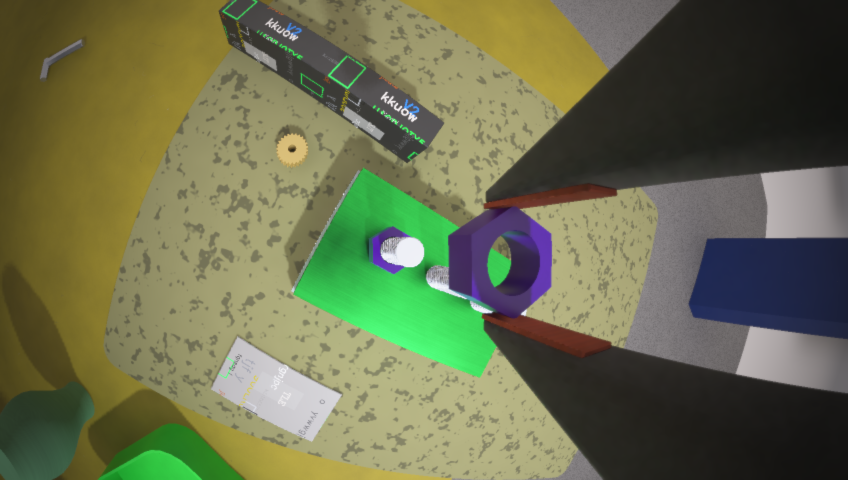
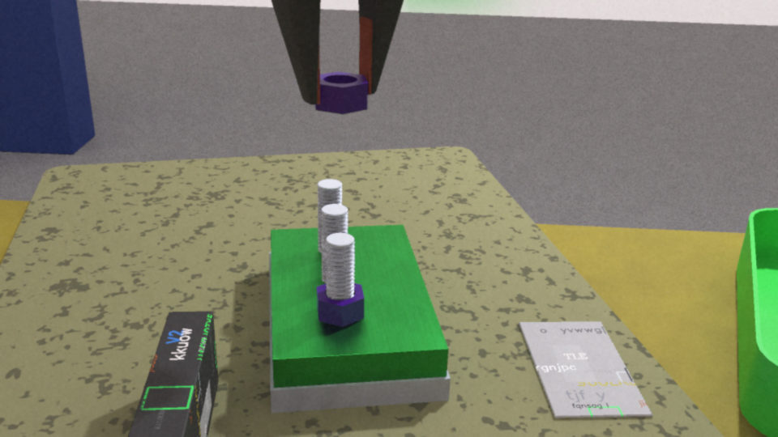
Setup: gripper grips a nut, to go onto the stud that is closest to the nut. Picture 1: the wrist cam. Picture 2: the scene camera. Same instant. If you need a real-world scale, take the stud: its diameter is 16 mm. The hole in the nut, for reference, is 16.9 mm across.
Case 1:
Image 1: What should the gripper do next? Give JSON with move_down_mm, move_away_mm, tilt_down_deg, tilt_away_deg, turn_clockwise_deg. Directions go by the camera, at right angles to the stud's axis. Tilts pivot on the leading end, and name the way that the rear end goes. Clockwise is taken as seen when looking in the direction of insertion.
{"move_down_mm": 0.1, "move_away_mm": 0.3, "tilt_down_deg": 0, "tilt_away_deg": 0, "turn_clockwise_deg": 0}
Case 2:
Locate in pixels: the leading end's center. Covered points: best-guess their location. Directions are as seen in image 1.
[487, 260]
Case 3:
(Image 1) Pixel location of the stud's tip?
[410, 252]
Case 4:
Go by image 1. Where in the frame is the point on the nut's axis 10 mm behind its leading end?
[507, 262]
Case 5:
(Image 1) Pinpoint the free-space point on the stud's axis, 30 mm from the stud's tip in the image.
[431, 254]
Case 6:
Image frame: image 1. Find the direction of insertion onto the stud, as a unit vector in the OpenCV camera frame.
[-0.35, 0.00, 0.94]
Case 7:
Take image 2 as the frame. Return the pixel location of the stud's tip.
[340, 238]
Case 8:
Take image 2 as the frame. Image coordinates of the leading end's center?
[340, 105]
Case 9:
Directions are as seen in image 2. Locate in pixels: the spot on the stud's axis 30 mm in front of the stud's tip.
[340, 187]
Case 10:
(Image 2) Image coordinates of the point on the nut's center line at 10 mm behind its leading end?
[340, 86]
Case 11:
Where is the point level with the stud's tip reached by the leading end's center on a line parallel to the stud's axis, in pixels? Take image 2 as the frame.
[340, 239]
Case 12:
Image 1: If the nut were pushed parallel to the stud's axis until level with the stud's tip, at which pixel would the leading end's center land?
[409, 251]
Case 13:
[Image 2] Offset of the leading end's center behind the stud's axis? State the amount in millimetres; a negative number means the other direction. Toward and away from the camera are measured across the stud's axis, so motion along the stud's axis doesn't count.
0
